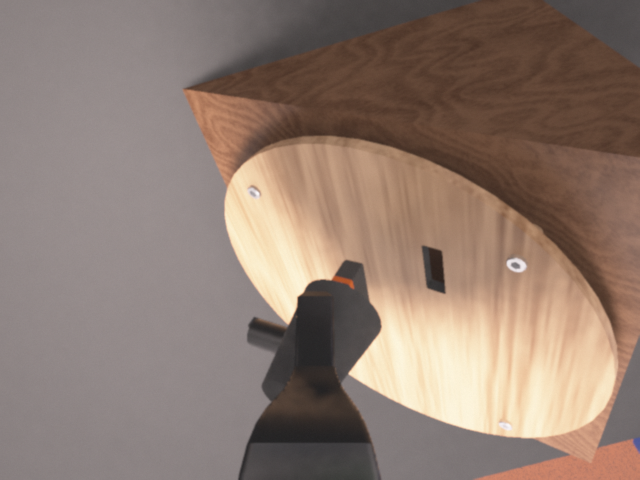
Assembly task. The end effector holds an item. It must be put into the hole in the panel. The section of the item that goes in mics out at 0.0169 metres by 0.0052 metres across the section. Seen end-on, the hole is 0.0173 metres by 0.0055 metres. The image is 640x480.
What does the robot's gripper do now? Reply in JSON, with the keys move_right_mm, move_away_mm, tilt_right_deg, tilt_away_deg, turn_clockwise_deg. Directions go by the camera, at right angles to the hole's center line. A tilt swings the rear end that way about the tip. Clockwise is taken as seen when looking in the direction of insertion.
{"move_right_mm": 14.5, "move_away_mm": -6.0, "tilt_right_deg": -3, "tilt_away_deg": 6, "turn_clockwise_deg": 0}

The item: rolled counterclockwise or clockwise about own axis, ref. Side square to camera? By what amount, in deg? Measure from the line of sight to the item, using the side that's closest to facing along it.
counterclockwise, 28°

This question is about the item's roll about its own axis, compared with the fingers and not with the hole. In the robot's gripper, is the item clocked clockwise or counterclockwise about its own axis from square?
counterclockwise

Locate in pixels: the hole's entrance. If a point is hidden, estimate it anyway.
(434, 270)

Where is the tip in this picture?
(358, 283)

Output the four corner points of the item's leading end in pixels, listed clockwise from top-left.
(345, 259), (363, 263), (370, 306), (354, 301)

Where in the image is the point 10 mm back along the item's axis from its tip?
(341, 311)

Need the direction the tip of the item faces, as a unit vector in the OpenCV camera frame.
[0.46, -0.65, 0.61]

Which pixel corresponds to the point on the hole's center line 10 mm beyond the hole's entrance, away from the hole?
(417, 299)

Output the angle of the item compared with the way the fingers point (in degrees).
28°

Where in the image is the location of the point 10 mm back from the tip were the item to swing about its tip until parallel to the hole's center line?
(338, 312)

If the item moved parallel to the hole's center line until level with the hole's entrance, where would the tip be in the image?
(379, 251)
